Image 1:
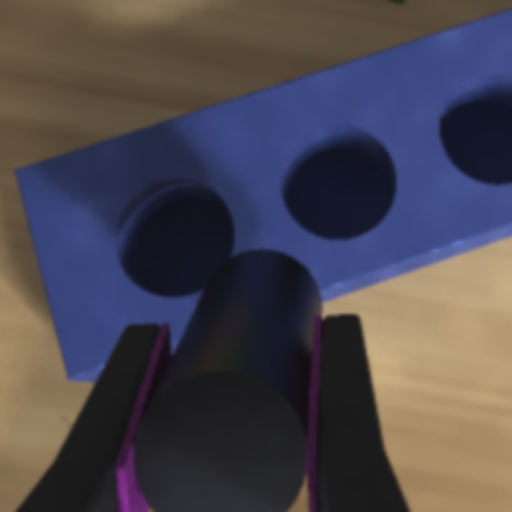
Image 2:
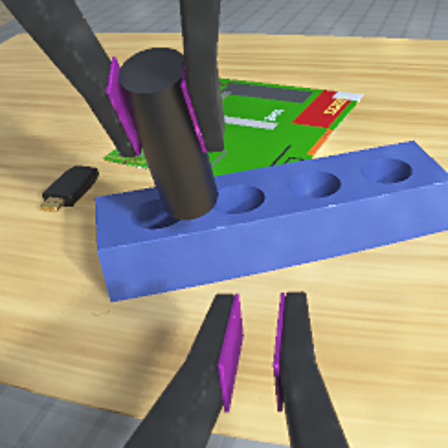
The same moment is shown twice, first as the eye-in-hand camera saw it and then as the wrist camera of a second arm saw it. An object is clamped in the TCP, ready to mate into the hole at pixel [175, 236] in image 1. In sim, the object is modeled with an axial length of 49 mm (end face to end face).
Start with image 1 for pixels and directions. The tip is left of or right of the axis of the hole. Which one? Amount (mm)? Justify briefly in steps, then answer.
Tip at [262, 309], hole at [175, 236]
Gap along the axis ≈ 13.2 mm
Pushed straight in, it lands at [267, 315]
Its miss has a component of 96.1 px right
Scale that way ≈ 6.68 px/mm
Offset = 96.1 / 6.68 = 14.4 mm
=> 14.4 mm right
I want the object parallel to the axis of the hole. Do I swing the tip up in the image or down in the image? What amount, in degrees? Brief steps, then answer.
Tip at [262, 309]
30 mm back along its center line: [240, 386]
If it were straight, that would be at [244, 289]
The difference has a component of 97.0 px down in the image
At about 9.17 px/mm, that's 97.0 / 9.17 = 10.6 mm
Its rear end leans asin(10.6 / 30) = 21° that way, so its tip points up in the image
=> 21° down
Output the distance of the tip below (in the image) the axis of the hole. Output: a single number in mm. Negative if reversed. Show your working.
Tip at [262, 309], hole at [175, 236]
Gap along the axis ≈ 13.2 mm
Pushed straight in, it lands at [267, 315]
Its miss has a component of 78.7 px down in the image
Scale that way ≈ 6.79 px/mm
Offset = 78.7 / 6.79 = 11.6 mm
=> 11.6
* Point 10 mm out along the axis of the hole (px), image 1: [165, 227]
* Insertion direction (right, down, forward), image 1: [-0.03, 0.31, 0.95]
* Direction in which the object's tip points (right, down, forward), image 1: [-0.02, -0.04, 1.00]
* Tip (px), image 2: [189, 196]
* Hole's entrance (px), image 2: [158, 213]
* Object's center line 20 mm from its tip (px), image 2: [175, 150]
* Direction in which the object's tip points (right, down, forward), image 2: [0.02, 0.69, 0.72]
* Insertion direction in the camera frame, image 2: [0.02, 0.90, 0.43]
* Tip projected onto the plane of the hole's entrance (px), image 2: [195, 234]
